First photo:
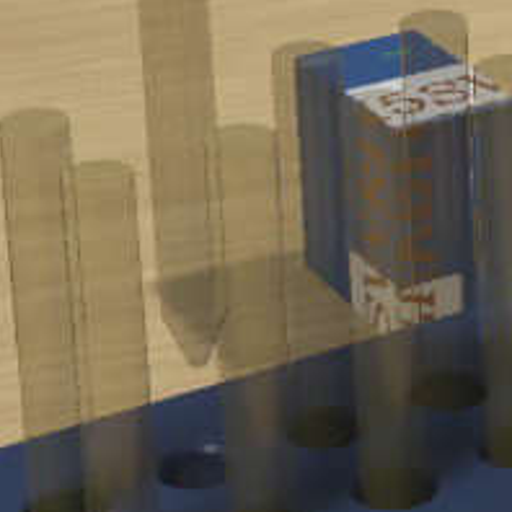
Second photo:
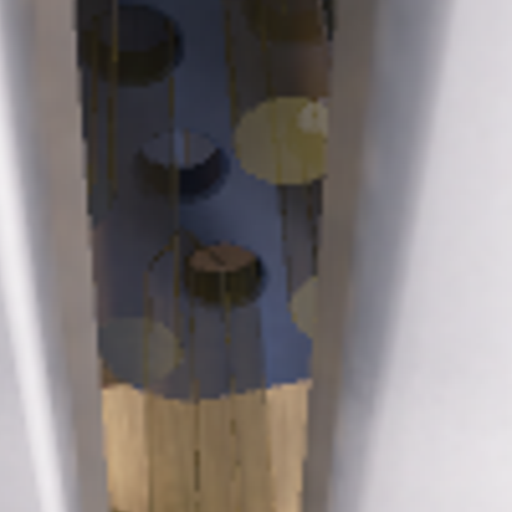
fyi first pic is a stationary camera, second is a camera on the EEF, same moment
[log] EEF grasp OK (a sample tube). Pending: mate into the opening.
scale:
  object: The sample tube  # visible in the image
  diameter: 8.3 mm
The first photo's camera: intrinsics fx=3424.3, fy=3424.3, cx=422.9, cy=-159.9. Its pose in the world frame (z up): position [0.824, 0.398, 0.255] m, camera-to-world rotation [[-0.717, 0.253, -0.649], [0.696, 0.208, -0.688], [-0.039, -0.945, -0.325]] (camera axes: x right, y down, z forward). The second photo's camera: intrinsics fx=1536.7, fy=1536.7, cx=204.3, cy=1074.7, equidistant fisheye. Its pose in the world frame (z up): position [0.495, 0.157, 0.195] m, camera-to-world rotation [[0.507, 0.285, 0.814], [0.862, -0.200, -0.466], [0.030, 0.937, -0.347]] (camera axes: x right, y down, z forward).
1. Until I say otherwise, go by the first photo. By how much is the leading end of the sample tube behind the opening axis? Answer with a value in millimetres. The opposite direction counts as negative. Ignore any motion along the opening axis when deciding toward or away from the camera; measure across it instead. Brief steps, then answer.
The first photo: tip at [197, 364], opening at [197, 466]
The second photo: tip at [183, 235], opening at [180, 168]
Let g be the gap along the axis, d the offset away from the first photo's camera, and s the offset to the right in the first photo
s ≈ 0.8 mm
In the first photo it looks 12.3 mm out along the axis: 0.87 g + 0.49 d = 12.3
In the second photo it looks 0.1 mm across the axis (right is positive): -0.99 d + 0.16 s = 0.1
Solving: g = 14.1 mm, d = 0.0 mm
Final answer: 0.0
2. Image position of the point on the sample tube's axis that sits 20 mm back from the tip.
[187, 215]
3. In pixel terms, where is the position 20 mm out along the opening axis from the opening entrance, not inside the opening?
[187, 321]
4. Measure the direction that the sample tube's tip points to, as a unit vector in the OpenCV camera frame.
[0.04, 0.94, 0.32]
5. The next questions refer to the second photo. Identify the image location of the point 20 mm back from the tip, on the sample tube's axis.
[188, 357]
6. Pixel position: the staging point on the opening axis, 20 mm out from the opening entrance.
[184, 275]
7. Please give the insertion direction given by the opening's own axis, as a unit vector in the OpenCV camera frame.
[-0.03, -0.94, 0.35]
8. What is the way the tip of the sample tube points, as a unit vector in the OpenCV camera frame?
[-0.03, -0.94, 0.35]
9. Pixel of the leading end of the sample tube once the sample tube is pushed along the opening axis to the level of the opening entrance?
[181, 162]
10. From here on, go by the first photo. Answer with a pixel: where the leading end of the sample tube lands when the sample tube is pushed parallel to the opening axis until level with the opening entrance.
[204, 466]
